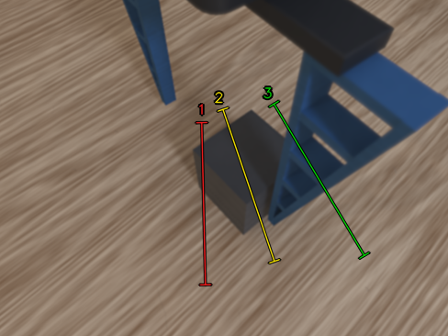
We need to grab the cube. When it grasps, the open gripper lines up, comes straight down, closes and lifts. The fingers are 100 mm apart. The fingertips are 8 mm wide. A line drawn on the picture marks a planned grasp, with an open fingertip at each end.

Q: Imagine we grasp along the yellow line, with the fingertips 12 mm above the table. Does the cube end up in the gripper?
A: Yes.
